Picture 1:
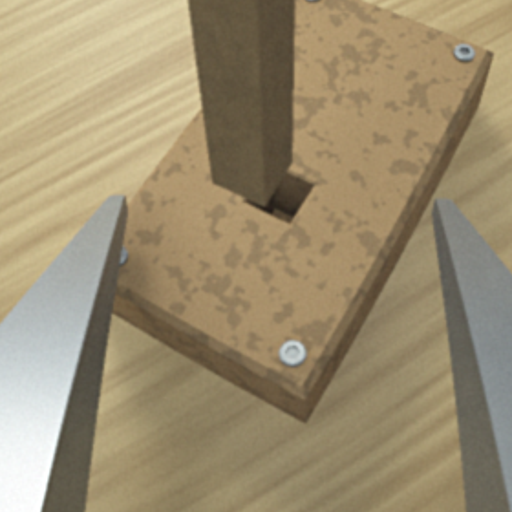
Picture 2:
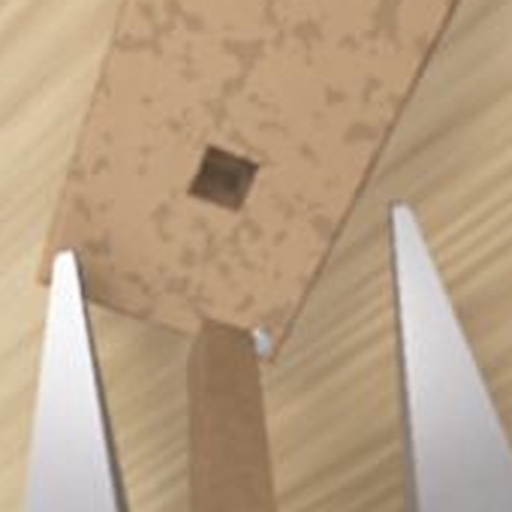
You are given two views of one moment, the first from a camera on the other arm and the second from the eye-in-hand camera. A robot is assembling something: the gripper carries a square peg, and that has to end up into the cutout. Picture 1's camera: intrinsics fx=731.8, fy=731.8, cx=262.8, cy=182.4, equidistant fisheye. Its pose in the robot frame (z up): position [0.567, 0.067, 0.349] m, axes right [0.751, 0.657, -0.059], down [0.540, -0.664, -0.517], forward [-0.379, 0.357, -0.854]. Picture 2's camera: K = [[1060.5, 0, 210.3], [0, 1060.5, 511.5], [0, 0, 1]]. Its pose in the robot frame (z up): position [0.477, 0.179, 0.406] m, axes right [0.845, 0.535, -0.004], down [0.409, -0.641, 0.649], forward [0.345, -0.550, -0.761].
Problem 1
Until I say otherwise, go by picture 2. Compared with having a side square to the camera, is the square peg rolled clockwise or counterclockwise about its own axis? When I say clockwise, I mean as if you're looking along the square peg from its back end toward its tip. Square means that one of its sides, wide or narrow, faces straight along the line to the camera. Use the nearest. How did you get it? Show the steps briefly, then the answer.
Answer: Across its tip, its midline runs from [195, 339] to [245, 354]
Square to the camera, that would run from [194, 348] to [247, 344]
So it's rolled about 23° clockwise
Answer: Clockwise

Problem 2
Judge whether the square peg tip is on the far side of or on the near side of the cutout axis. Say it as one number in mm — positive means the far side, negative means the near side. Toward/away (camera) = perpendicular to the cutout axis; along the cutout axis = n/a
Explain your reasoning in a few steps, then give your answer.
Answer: Picture 2: tip at [220, 346], cutout at [224, 181]
Picture 1: tip at [252, 173], cutout at [280, 192]
Let g be the gap along the axis, d the offset away from picture 2's camera, and s the offset to the right in picture 2
s ≈ -0.9 mm
In picture 2 it looks 25.1 mm out along the axis: 0.39 g + 0.92 d + 0.01 s = 25.1
In picture 1 it looks 3.1 mm out along the axis: 0.51 g - 0.85 d - 0.17 s = 3.1
Solving: g = 30.0 mm, d = 14.6 mm
Answer: +14.6

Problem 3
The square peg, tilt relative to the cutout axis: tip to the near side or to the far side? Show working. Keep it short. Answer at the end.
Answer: Tip at [220, 346]
30 mm back along its center line: [227, 452]
If it were straight, that would be at [221, 462]
The difference has a component of 10.1 px to the near side
At about 5.8 px/mm, that's 10.1 / 5.8 = 1.7 mm
Its back end leans asin(1.7 / 30) = 3° that way, so its tip points to the far side
Answer: Far side

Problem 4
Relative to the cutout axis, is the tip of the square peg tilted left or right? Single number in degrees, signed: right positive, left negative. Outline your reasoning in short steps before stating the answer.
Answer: Tip at [220, 346]
30 mm back along its center line: [227, 452]
If it were straight, that would be at [221, 462]
The difference has a component of 6.5 px right
At about 7.31 px/mm, that's 6.5 / 7.31 = 0.9 mm
Its back end leans asin(0.9 / 30) = 2° that way, so its tip points left
Answer: -2
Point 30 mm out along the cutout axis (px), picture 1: [272, 92]
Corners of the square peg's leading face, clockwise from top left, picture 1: [241, 141], [292, 162], [264, 206], [212, 183]
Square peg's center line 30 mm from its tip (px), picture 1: [243, 16]
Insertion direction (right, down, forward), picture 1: [0.06, 0.52, 0.85]
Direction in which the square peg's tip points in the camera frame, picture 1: [0.02, 0.56, 0.83]
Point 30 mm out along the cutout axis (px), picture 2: [225, 263]
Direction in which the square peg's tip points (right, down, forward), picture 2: [-0.03, -0.60, 0.80]
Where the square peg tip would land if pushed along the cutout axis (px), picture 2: [220, 258]
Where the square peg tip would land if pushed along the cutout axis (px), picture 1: [264, 262]
